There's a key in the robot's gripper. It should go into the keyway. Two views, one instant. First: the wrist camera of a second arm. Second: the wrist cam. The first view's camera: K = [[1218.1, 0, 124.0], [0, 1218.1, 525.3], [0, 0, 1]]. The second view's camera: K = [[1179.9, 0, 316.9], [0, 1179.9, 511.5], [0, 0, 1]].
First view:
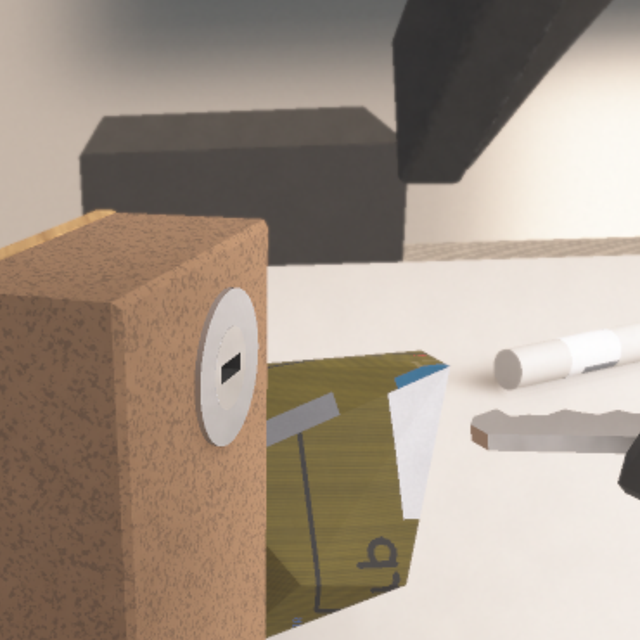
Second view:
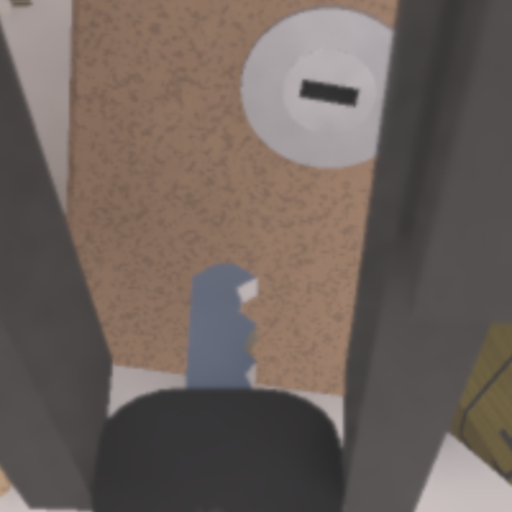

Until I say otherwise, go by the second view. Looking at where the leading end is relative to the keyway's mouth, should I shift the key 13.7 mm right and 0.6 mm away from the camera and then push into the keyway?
Not yet. Swing the key's back end 2° left and 5° away from the camera, pivoting on its leading end. Turn it 8° clockwise, as seen from its back end. Then make that move, and slide it straight in.
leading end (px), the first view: (472, 428)
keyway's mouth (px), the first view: (230, 368)
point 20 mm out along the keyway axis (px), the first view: (341, 379)
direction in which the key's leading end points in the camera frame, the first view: [-0.90, -0.05, 0.43]
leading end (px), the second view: (226, 272)
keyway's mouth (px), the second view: (329, 93)
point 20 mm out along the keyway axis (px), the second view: (329, 170)
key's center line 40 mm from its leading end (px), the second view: (219, 486)
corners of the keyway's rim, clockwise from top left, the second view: (302, 78), (360, 88), (355, 107), (298, 97)
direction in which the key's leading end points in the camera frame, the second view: [-0.03, -0.73, 0.69]
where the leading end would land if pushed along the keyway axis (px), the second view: (241, 84)
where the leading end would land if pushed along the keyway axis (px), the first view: (200, 398)
